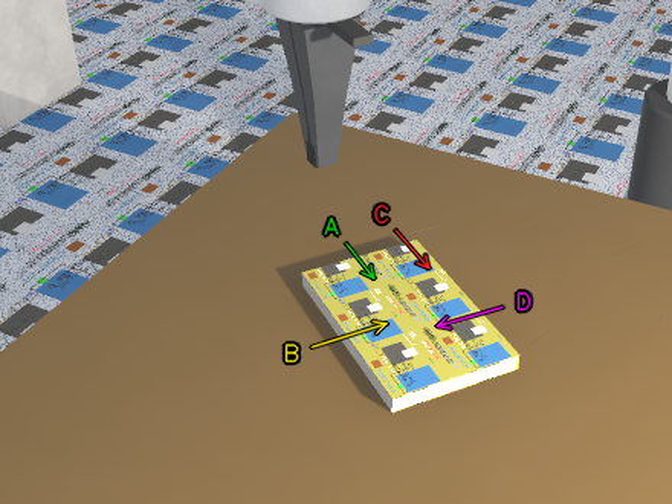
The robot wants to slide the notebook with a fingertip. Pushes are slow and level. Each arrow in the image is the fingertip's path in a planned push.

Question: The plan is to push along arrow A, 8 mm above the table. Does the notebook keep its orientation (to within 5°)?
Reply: Yes

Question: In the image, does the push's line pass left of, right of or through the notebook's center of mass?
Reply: Through it

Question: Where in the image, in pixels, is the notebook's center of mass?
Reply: [405, 318]

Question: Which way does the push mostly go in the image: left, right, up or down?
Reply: down

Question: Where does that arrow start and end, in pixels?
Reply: From [346, 243] to [373, 278]
